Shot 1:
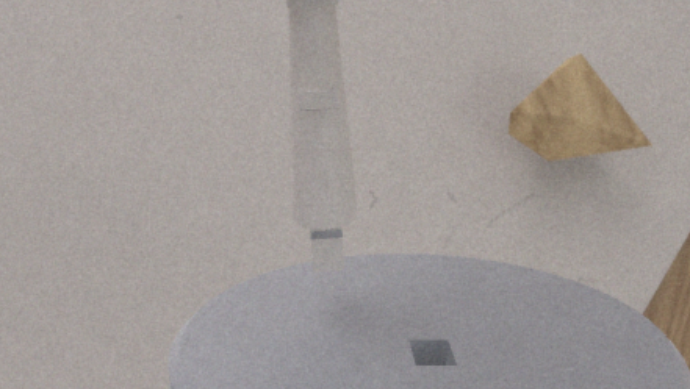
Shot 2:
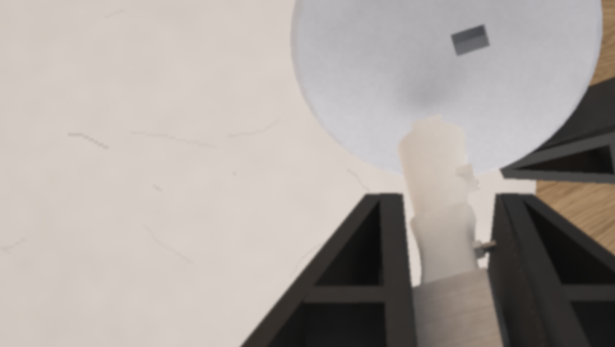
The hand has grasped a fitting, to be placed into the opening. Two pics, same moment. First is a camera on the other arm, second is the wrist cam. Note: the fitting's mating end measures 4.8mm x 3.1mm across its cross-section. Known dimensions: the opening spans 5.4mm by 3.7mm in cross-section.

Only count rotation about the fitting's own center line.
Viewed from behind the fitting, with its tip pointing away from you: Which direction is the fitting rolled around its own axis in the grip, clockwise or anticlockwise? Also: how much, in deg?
anticlockwise, 20 deg
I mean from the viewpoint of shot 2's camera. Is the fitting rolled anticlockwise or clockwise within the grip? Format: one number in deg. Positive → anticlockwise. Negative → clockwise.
20
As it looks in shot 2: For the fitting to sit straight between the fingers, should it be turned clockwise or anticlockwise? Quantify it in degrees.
clockwise, 20 deg
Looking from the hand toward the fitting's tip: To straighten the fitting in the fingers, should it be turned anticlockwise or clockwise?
clockwise
